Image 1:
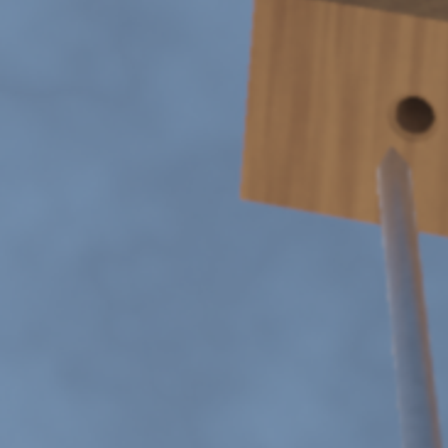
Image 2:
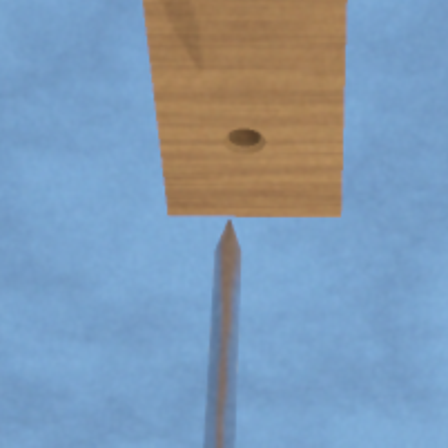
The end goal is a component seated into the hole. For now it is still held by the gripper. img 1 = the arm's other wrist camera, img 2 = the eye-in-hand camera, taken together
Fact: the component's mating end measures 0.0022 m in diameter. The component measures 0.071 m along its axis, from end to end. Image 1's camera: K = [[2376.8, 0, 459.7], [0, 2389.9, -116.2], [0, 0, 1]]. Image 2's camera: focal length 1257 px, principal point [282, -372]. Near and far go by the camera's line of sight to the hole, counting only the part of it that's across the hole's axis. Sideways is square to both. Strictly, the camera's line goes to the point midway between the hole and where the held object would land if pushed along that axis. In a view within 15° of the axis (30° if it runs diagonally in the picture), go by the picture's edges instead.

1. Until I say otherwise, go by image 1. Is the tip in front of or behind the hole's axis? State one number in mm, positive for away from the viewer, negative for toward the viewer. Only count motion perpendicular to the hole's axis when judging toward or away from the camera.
-0.9

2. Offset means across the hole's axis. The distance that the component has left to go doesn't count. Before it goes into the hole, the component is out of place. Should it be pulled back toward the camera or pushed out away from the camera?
Pushed out

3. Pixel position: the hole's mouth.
[413, 117]

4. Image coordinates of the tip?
[391, 148]

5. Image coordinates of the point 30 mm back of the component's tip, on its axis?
[417, 399]

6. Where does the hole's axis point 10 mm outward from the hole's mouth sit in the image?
[381, 177]

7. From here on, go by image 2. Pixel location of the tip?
[229, 221]

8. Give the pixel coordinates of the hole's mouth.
[244, 141]

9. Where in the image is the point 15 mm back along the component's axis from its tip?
[222, 381]

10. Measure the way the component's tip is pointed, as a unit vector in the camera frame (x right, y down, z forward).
[0.00, -0.33, 0.94]

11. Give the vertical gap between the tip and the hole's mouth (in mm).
7.3 mm

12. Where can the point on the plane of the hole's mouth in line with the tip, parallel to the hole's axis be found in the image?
[233, 141]

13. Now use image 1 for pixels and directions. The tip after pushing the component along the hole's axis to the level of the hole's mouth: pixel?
[414, 105]
